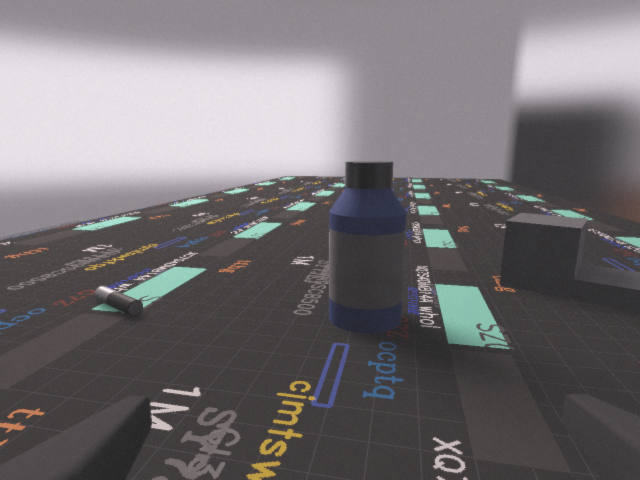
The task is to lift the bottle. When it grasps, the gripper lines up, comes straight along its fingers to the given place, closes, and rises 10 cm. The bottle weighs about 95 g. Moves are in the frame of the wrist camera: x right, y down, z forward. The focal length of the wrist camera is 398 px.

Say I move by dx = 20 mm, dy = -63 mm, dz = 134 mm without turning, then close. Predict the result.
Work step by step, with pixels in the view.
Open fingertips: [282, 202] and [456, 202]
Their height above the table: 74 mm
Way in: clear.
The fingers overlap it by 15 mm from their tips.
They meet a corner or a slope.
That's too steep for friction to hold.
Answer: It slips out of the fingers as they lift.

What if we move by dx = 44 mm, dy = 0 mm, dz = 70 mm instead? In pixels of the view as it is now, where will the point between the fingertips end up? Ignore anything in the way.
[446, 339]

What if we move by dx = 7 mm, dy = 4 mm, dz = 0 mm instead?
[386, 426]

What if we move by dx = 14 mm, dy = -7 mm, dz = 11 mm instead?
[407, 368]

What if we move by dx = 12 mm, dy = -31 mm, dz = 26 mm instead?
[390, 273]
